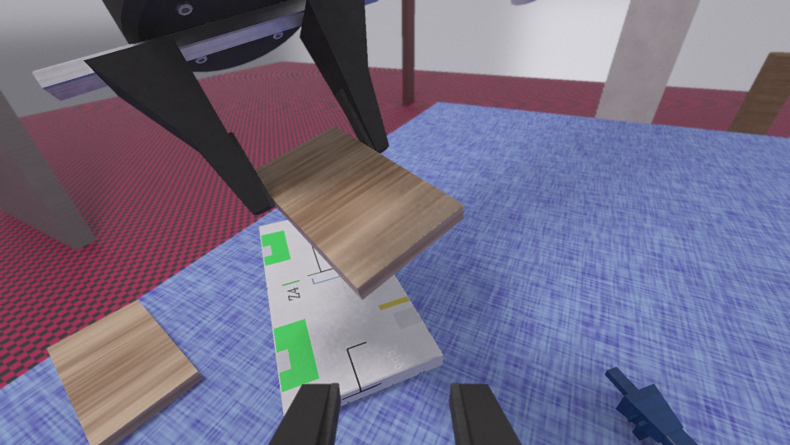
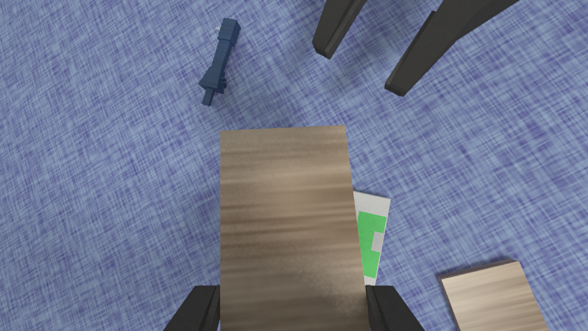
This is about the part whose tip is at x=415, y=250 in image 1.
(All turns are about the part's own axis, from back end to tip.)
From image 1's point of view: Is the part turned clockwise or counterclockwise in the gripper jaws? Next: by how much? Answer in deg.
3° counterclockwise

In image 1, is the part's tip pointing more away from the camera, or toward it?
Toward
